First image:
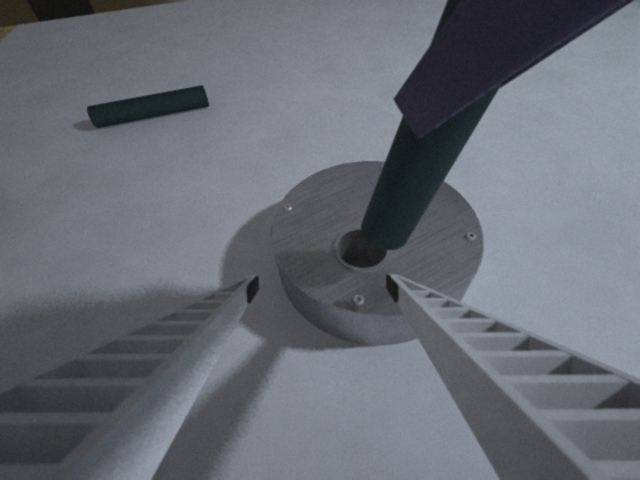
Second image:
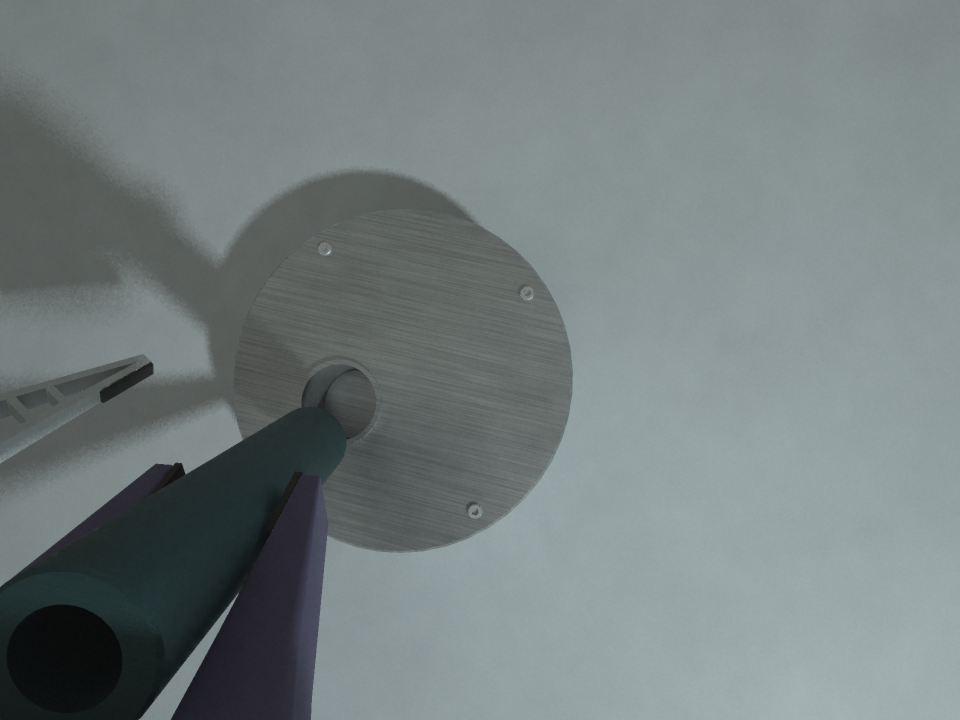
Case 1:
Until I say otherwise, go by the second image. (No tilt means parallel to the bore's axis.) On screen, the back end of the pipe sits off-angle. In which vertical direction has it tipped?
Down
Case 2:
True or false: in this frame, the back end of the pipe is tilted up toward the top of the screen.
False
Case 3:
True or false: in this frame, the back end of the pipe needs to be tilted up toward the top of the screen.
True
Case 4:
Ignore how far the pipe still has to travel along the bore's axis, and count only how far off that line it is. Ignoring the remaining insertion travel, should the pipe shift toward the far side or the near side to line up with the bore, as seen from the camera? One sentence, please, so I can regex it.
It should shift toward the near side.
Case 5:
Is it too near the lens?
No
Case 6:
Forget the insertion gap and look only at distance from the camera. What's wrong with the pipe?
Too far from the camera.
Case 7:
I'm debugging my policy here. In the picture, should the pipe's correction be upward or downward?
Upward
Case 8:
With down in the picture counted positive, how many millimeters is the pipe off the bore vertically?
14 mm
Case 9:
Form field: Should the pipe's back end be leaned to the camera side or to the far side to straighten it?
The back end should be leaned 6.7° to the far side.
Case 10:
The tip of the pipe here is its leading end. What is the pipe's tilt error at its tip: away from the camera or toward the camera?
The tip is off by 6.7° away from the camera.
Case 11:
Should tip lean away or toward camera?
toward
